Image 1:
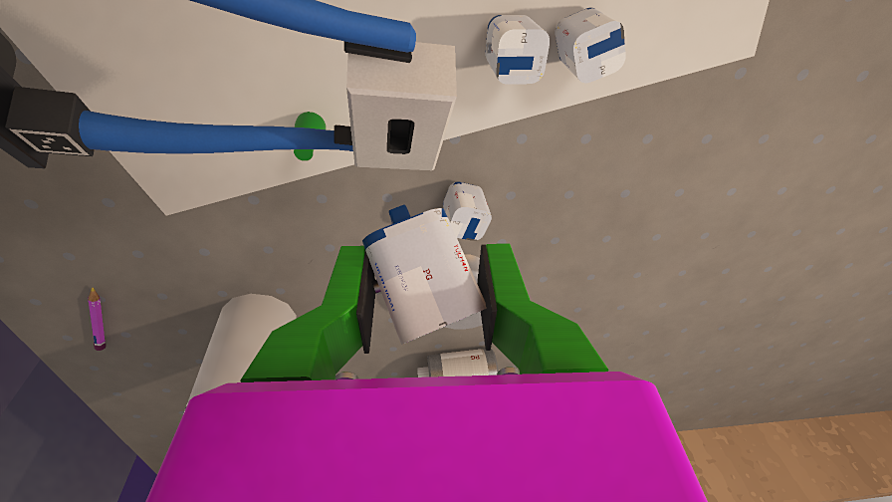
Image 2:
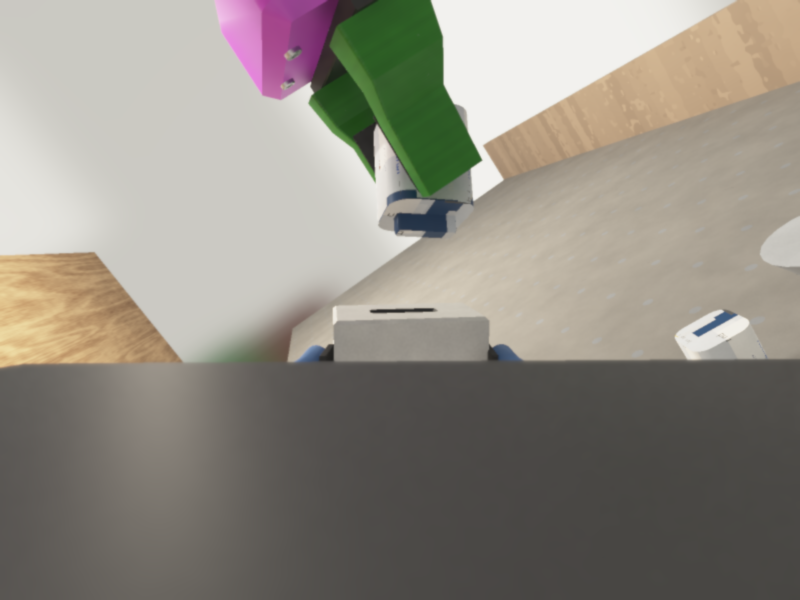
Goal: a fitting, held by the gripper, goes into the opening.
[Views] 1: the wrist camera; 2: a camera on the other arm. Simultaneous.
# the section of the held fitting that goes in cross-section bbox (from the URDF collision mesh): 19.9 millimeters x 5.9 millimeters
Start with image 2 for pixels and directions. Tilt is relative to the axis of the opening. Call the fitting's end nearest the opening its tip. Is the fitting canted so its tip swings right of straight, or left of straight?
Right

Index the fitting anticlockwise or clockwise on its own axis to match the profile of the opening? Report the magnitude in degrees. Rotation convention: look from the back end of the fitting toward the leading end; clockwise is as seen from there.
clockwise, 6.9°

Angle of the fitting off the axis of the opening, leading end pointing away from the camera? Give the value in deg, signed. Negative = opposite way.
-21.5

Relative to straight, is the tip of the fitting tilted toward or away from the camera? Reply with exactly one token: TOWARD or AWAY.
TOWARD

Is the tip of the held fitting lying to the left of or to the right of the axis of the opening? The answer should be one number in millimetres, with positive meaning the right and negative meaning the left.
7

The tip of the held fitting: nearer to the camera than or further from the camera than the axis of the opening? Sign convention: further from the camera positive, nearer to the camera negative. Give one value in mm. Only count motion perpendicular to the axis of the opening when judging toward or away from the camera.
1
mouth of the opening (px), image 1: (399, 137)
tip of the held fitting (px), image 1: (398, 215)
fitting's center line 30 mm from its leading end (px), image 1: (432, 298)
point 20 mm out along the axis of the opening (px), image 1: (399, 193)
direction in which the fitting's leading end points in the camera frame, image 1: [-0.39, -0.91, 0.17]
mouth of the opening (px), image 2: (403, 310)
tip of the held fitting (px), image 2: (425, 234)
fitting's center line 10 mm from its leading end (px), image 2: (423, 205)
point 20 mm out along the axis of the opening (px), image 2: (403, 249)
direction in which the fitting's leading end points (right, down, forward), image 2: [0.04, 0.97, -0.23]
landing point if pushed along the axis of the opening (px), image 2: (425, 309)
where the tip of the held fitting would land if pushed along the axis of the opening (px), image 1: (398, 148)

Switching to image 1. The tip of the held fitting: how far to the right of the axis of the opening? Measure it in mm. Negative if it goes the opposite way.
0

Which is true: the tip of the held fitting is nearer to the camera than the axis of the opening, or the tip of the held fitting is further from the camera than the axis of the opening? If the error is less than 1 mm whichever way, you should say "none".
further

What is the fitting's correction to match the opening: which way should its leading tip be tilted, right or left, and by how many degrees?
Right, 21.6 degrees

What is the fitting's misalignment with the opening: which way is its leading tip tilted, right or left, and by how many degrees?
Left, 21.6 degrees
